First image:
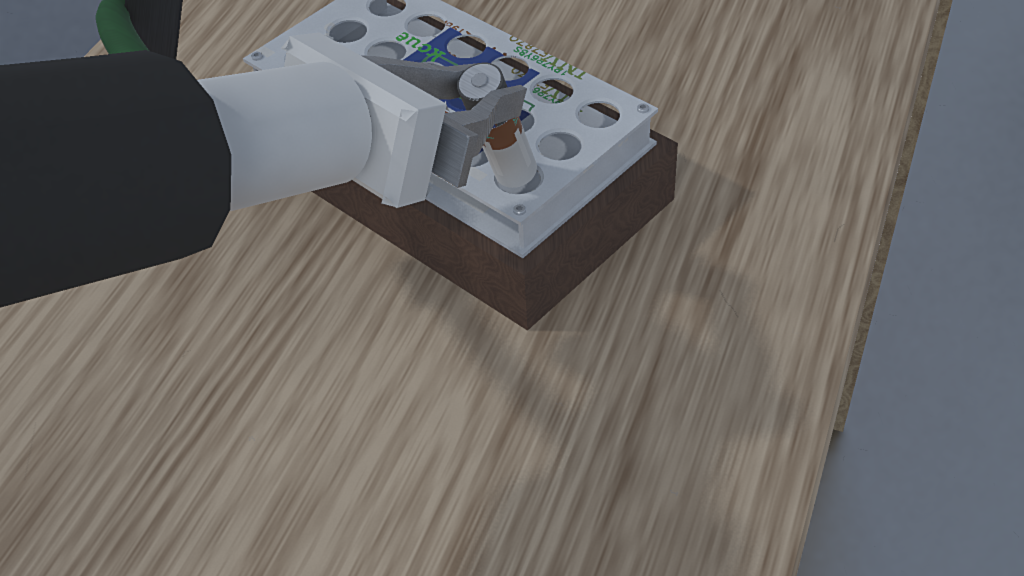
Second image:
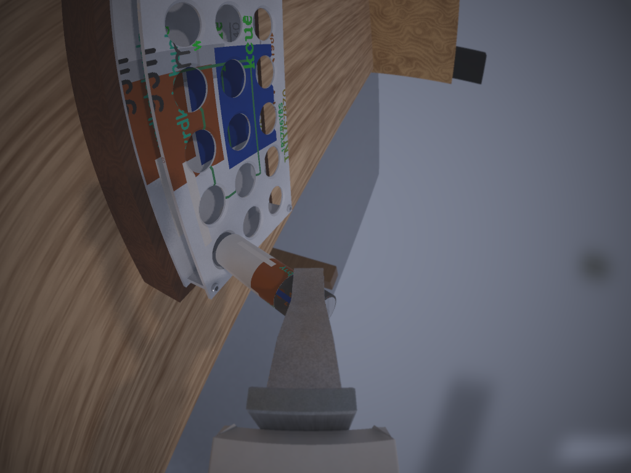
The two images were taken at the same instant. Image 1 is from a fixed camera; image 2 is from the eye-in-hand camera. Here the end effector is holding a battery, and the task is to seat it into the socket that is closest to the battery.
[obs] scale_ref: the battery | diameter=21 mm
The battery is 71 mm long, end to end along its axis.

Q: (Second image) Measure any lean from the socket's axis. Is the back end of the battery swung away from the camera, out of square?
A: No
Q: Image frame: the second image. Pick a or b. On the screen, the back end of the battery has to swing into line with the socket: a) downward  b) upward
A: b
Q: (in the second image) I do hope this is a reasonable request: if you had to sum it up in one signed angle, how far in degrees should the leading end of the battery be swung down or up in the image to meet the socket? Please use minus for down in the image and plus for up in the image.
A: -13°
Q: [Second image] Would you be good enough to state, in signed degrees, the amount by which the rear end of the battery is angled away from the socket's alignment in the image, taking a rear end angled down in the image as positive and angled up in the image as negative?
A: +13°
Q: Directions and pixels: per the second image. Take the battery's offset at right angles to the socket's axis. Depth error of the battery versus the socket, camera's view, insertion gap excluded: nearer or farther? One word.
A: nearer
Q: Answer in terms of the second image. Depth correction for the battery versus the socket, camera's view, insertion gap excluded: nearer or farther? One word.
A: farther
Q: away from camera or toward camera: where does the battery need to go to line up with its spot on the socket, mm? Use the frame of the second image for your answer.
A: away from camera, 1.3 mm
